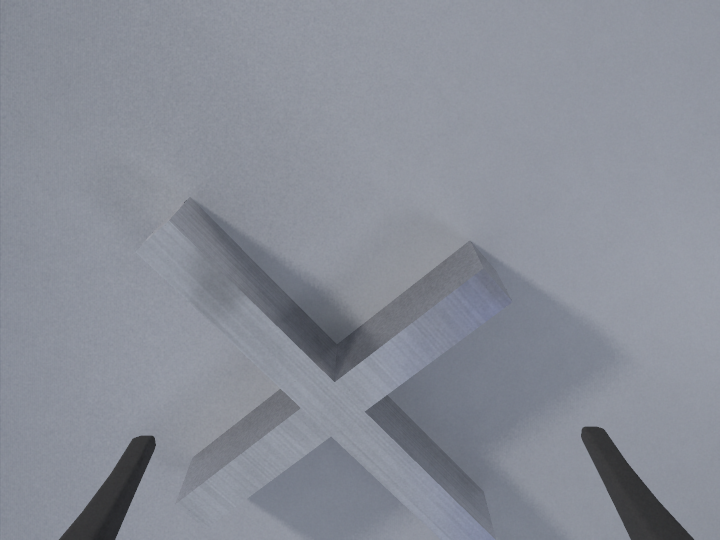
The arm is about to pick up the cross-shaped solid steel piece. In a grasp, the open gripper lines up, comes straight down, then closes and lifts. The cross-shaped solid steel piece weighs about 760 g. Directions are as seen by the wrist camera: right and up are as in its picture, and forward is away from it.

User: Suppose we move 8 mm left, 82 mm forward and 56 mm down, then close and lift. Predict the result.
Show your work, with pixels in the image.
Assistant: Open fingertips: [201, 533] and [485, 527]
Their height above the table: 11 mm
Way in: clear.
The fingers overlap it by 14 mm from their tips.
They only catch its edge, so the first finger pushes it aside.
Answer: A finger catches its edge, and pushes it aside.

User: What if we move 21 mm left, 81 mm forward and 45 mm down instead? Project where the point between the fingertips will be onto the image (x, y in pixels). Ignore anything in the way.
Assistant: [309, 502]

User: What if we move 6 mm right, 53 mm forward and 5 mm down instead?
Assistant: [384, 410]

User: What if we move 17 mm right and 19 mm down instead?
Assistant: [434, 515]
